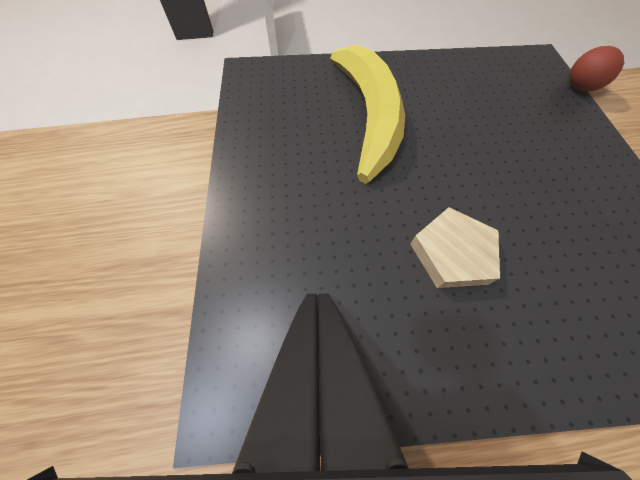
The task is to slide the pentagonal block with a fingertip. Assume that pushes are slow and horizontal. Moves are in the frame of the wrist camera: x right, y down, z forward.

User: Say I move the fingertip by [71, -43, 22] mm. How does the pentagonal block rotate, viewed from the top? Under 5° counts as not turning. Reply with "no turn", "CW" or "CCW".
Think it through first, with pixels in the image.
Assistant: The push goes from [317, 301] to [423, 230].
In the image, it goes mostly right.
The center of mass is at [456, 249].
The push's line passes above the center of mass.
Pushing right, above the center of mass, turns it clockwise.
Answer: CW
